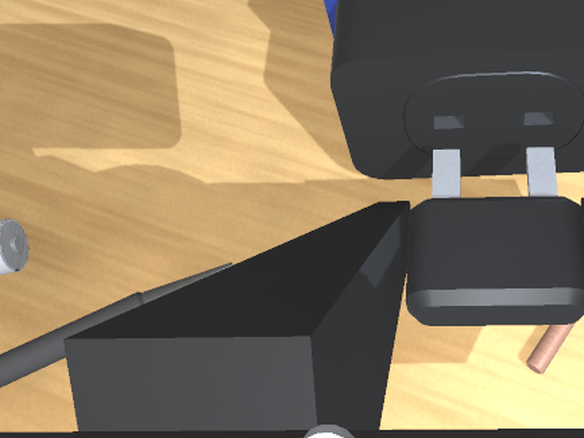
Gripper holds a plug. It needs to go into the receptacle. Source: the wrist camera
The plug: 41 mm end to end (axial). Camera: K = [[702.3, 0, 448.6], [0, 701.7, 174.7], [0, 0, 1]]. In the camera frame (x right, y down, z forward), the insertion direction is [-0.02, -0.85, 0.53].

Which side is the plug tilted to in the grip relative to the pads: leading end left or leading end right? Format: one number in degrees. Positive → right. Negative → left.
0

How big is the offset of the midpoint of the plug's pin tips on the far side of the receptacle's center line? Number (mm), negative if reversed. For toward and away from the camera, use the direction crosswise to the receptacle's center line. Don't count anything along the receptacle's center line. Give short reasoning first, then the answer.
Leading end at (492, 151), receptacle at (494, 120)
Gap along the axis ≈ 8.5 mm
Pushed straight in, it lands at (491, 123)
Its miss has a component of 2.3 px away from the camera
Scale that way ≈ 2.43 px/mm
Offset = 2.3 / 2.43 = 0.9 mm
So: 0.9

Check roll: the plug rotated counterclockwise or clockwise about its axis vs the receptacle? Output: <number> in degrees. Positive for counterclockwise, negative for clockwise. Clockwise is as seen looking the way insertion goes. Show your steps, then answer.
Across its leading end, its midline runs from (433, 153) to (552, 150)
Matched to the receptacle, that would run from (433, 153) to (552, 150)
So it's rolled about 0°
So: 0

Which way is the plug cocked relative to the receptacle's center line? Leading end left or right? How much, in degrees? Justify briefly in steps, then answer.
Leading end at (492, 151)
30 mm back along its center line: (497, 265)
If it were straight, that would be at (500, 267)
The difference has a component of 3.1 px left
At about 4.66 px/mm, that's 3.1 / 4.66 = 0.7 mm
Its tail end leans asin(0.7 / 30) = 1° that way, so its leading end points right
So: 1° right

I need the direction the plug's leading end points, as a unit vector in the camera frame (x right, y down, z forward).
[0.00, -0.83, 0.56]
